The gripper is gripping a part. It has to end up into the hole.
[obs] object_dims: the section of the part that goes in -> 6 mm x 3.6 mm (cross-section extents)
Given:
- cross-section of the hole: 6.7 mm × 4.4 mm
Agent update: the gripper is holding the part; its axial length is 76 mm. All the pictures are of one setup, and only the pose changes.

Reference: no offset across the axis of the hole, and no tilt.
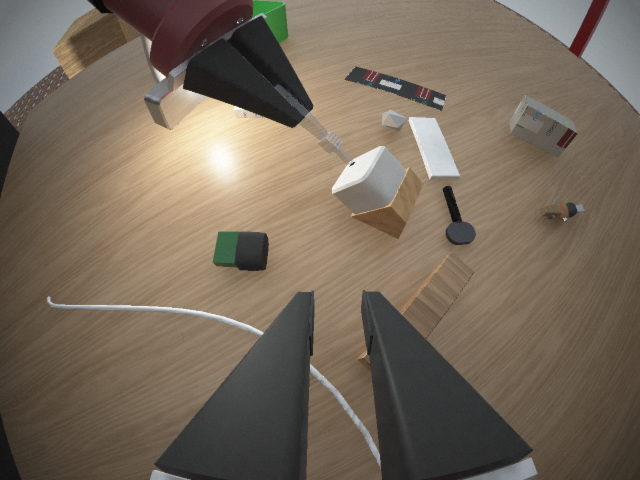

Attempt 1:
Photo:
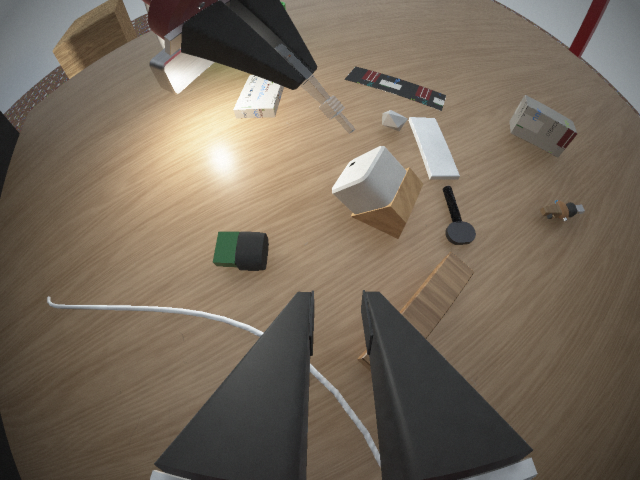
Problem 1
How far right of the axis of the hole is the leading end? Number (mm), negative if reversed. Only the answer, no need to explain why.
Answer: 16.3
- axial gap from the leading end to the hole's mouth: 18.4 mm

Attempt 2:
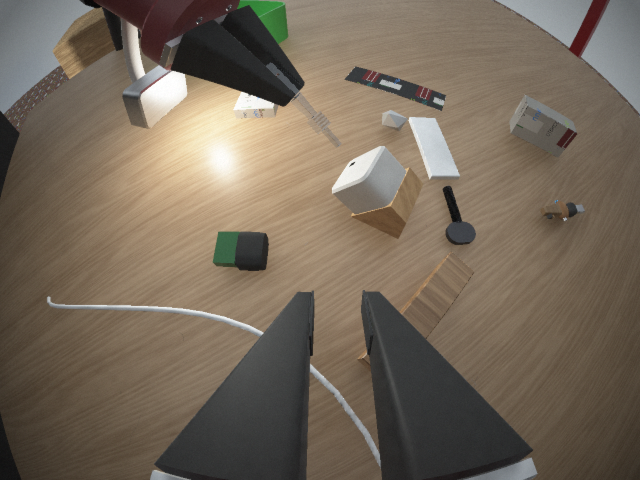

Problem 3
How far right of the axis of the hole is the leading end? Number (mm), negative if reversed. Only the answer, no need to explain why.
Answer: 2.7
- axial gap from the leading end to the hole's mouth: 16.6 mm

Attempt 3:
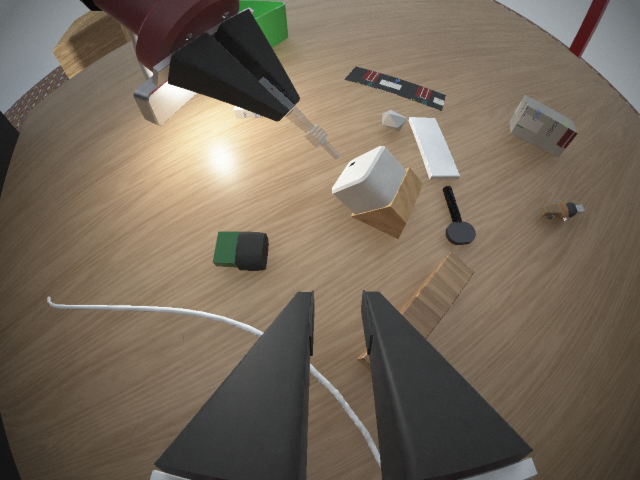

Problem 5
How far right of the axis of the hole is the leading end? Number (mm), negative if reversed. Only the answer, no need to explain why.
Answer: -3.6
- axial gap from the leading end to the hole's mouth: 11.6 mm

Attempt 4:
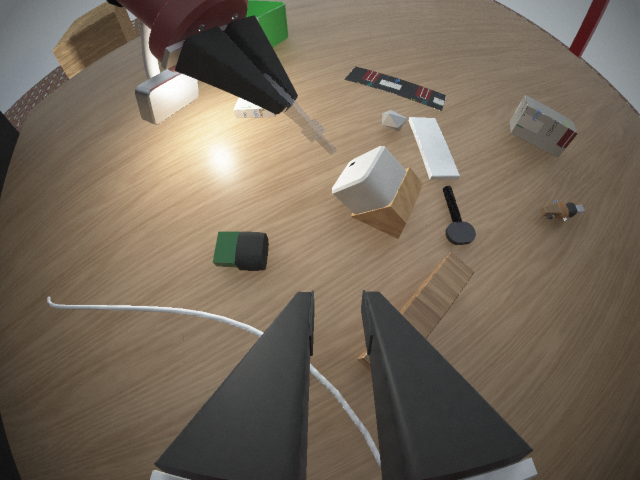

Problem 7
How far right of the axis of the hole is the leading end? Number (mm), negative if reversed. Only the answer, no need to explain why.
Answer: -3.2
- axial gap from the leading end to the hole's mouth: 15.1 mm

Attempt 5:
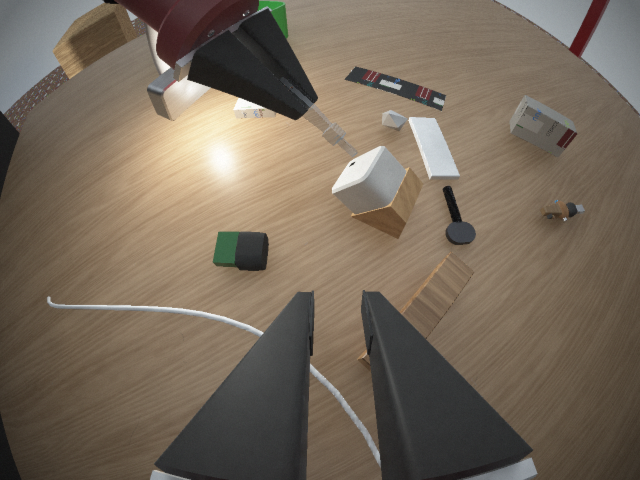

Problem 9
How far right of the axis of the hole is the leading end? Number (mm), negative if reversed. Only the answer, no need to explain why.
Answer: 6.3
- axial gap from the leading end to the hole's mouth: 3.0 mm
